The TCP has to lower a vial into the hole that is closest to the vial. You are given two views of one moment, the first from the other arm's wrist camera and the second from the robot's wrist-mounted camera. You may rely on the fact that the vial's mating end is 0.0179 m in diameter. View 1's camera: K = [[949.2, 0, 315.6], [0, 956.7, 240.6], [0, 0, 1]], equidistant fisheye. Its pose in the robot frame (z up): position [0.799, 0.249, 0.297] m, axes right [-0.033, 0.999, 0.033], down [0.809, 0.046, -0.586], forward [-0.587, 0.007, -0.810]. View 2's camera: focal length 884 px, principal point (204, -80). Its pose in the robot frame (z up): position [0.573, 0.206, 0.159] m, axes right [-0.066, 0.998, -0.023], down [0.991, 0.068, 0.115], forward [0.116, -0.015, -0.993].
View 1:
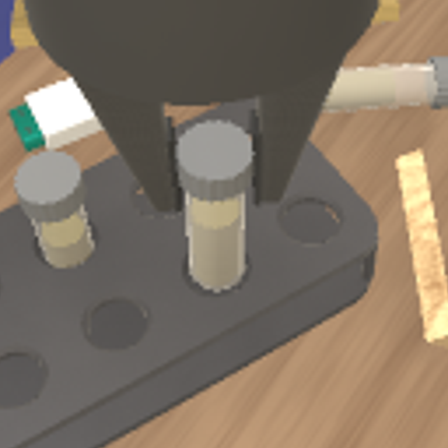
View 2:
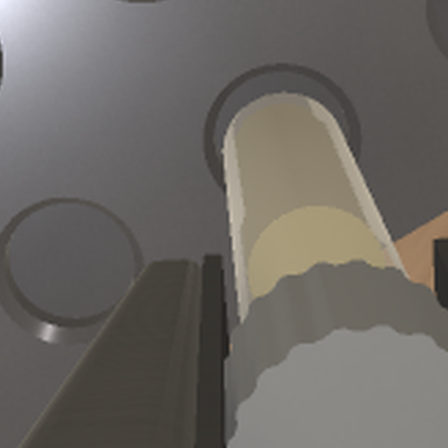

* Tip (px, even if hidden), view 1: (216, 269)
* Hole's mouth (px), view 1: (216, 267)
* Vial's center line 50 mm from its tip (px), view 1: (215, 176)
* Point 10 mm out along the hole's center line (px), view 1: (214, 250)
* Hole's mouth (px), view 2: (282, 141)
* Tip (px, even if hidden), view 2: (282, 148)
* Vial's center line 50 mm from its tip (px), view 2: (341, 361)
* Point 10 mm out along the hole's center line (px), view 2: (286, 167)
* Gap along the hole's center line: 0.6 mm
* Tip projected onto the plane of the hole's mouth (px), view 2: (282, 147)
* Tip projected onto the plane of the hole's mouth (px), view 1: (216, 270)
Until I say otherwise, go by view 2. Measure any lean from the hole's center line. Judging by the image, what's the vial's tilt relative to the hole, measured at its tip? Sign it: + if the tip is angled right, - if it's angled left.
-2°
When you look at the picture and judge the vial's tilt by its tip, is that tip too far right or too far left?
The tip is too far left.
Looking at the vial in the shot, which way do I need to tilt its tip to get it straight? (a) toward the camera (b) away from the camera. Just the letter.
b
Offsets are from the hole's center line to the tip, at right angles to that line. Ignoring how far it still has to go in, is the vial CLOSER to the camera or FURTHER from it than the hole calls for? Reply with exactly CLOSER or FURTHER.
FURTHER
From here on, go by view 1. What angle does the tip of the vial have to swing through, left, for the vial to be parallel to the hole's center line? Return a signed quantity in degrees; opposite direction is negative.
-2
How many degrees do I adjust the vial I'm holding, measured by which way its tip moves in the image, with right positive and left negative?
2°
